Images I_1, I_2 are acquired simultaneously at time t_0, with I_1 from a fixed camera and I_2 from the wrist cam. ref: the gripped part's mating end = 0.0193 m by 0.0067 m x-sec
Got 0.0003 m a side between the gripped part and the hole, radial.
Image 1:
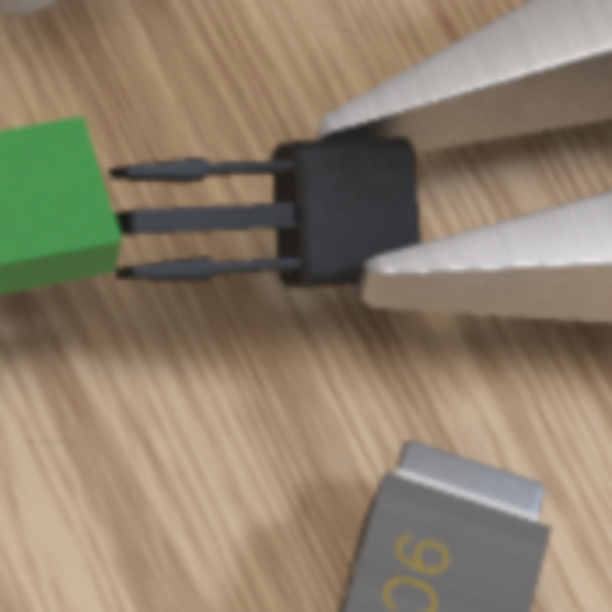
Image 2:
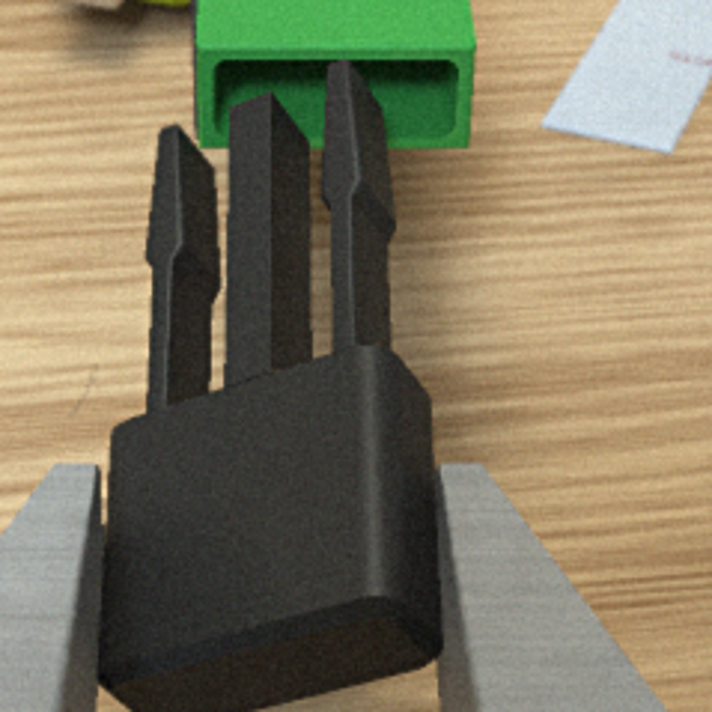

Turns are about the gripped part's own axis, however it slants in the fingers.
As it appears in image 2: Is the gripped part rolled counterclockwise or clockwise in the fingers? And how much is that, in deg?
28.2° counterclockwise

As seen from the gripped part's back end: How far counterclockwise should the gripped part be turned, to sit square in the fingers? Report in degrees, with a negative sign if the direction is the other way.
-28.2
